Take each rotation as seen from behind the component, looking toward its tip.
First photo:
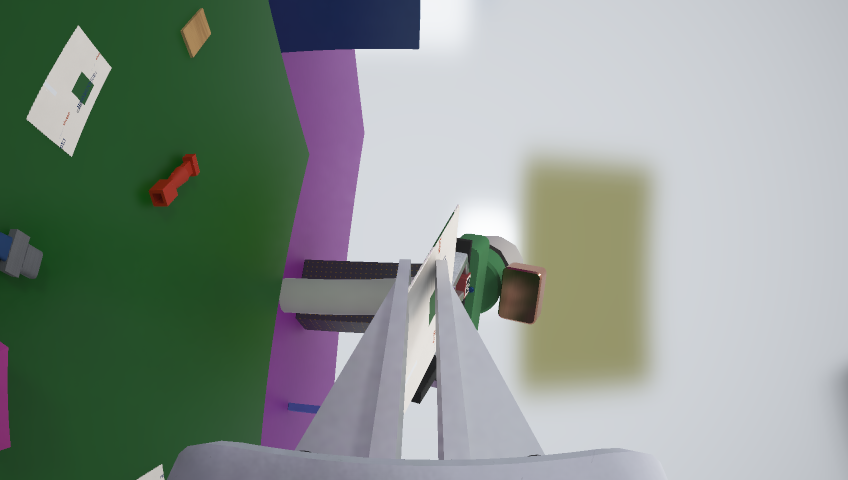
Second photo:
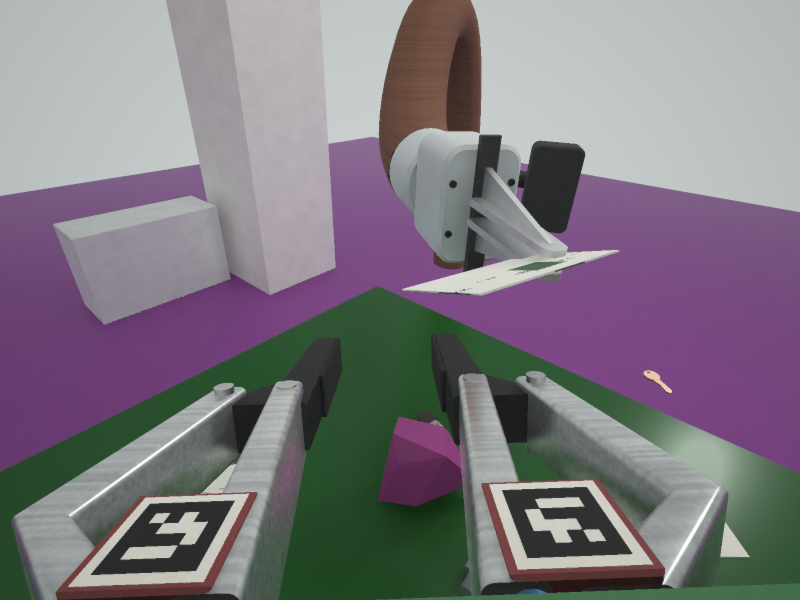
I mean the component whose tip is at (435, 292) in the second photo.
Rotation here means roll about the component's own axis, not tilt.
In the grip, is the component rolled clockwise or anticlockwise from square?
clockwise
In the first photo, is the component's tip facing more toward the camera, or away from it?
away
